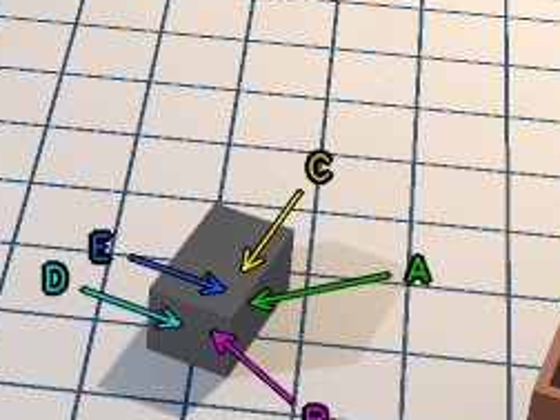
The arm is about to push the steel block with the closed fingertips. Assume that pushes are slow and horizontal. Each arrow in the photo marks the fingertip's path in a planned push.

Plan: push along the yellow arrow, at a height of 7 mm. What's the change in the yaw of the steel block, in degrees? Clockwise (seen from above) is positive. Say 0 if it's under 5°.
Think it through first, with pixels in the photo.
The push goes from (300, 192) to (244, 269).
In the photo, it goes mostly down.
The center of mass is at (221, 288). Projected to the push's height, it's at (220, 302).
The push's line passes through the center of mass.
Pushing down, through the center of mass, slides it with almost no turn.
Answer: 0
